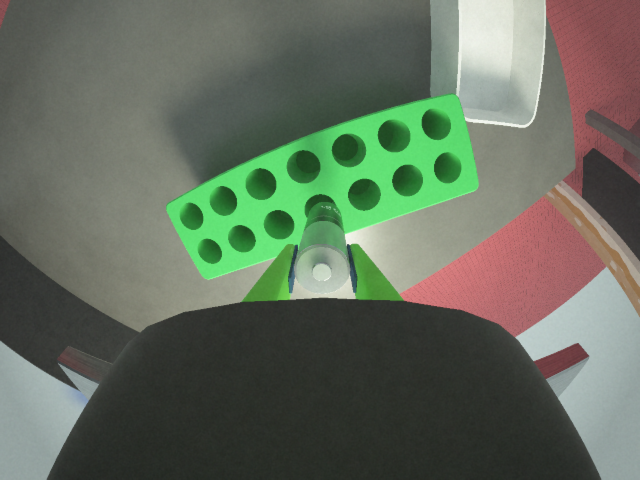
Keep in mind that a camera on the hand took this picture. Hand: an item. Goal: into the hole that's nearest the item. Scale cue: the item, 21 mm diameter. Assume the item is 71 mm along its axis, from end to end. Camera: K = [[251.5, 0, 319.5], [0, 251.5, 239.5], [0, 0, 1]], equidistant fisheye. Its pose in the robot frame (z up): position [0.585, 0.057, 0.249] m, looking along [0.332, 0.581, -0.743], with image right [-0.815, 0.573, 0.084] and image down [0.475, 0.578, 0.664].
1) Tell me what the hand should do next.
Swing the item's tail end 2° away from the camera, pivoting on its tip. Shift the item 3.2 mm left and 1.9 mm towards the camera. Then slide it straight in.
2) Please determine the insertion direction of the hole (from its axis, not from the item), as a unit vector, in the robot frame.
[0.09, 0.33, -0.94]
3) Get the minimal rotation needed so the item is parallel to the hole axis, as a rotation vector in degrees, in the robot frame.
[-2, 1, 0]
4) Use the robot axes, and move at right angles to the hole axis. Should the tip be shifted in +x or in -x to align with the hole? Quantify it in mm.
+x, 1.3 mm
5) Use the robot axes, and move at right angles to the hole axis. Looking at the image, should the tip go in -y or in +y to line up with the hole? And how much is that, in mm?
-y, 3.4 mm
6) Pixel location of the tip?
[324, 218]
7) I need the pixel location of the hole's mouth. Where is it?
[320, 210]
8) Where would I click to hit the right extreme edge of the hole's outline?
[336, 211]
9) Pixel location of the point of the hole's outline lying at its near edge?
[322, 194]
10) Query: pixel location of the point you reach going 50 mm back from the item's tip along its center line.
[323, 249]
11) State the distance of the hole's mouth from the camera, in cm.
16.7 cm
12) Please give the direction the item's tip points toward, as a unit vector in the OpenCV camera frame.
[0.03, -0.36, 0.93]
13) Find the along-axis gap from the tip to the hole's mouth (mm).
10.0 mm
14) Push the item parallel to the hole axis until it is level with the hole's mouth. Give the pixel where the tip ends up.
[325, 213]
